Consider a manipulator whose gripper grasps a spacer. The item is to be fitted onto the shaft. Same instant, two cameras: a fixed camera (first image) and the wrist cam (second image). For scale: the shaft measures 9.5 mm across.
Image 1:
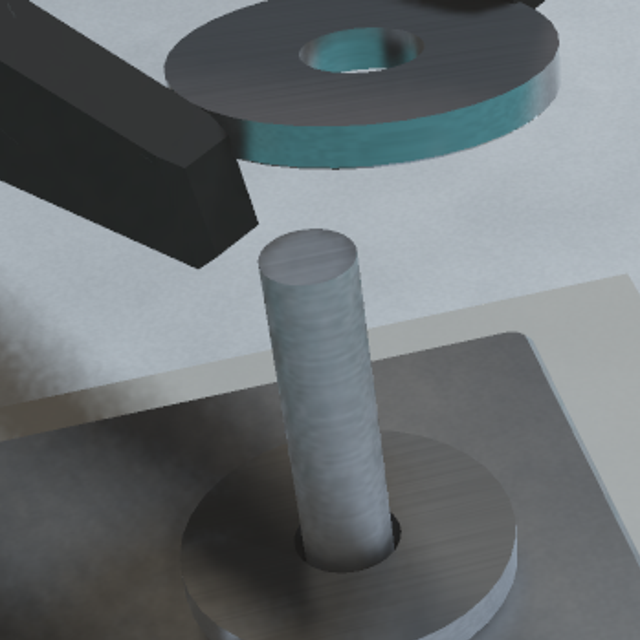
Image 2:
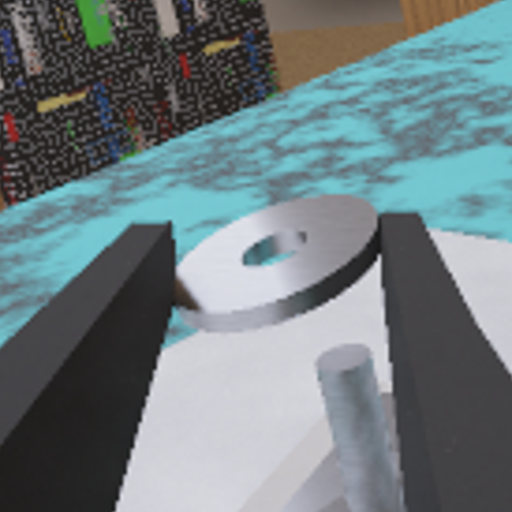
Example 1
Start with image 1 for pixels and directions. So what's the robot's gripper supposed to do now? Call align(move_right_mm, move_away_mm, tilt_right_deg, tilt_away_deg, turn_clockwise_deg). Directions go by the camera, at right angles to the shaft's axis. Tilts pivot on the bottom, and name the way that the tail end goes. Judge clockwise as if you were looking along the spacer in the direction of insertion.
align(-7.4, -1.6, -2, -9, 0)
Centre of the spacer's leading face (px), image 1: (365, 91)
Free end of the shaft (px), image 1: (307, 256)
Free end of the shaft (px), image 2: (342, 357)
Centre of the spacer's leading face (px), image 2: (282, 269)
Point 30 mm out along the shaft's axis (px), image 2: (304, 188)
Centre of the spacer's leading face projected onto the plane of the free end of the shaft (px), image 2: (303, 356)
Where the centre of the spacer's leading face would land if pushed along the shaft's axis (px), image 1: (382, 238)

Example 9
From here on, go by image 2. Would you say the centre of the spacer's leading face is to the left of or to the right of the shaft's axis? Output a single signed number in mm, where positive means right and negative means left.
-6.4

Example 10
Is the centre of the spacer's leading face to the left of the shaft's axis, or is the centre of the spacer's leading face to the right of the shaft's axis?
Left
